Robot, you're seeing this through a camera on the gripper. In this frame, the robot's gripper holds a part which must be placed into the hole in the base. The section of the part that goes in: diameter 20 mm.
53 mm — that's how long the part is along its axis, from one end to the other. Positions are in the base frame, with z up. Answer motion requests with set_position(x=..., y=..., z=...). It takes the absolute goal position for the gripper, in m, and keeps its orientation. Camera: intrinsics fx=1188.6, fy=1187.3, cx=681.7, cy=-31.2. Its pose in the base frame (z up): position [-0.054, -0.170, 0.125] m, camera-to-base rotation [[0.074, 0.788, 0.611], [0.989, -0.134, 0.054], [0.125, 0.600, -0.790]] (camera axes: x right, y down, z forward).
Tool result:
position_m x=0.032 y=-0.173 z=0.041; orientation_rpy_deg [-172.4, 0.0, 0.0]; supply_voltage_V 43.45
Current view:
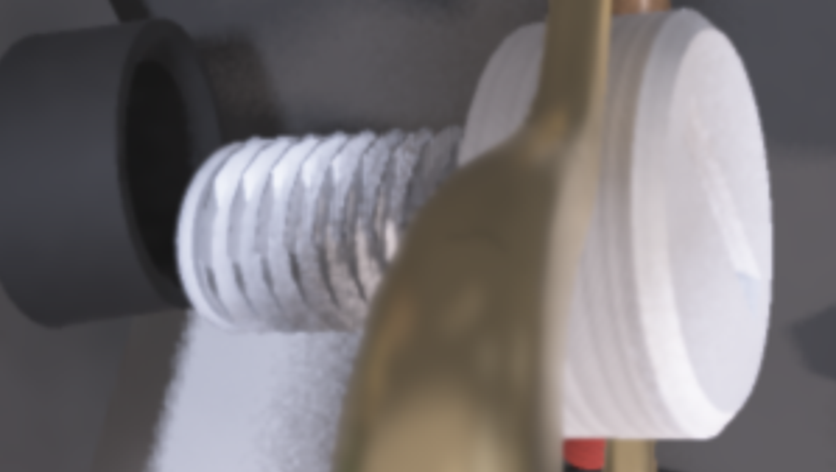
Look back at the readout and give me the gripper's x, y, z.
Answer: x=0.032 y=-0.173 z=0.041
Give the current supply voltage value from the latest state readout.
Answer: 43.45 V
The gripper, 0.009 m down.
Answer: set_position(x=0.032, y=-0.173, z=0.032)
